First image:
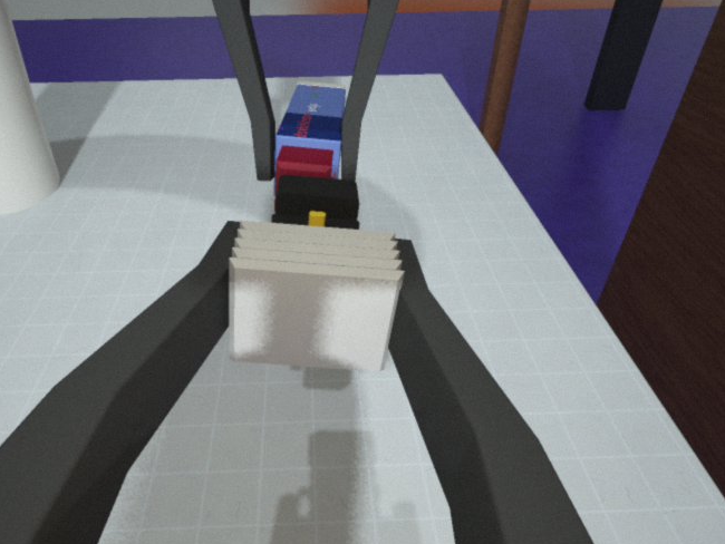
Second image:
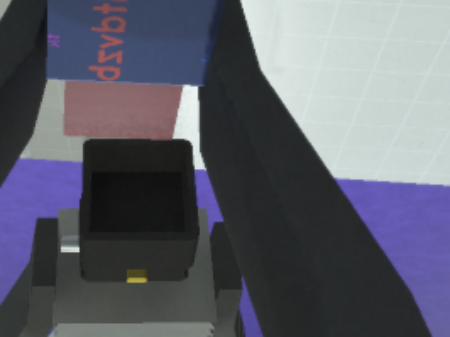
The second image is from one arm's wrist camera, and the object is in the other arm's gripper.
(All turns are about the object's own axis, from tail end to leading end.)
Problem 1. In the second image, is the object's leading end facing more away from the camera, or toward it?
toward
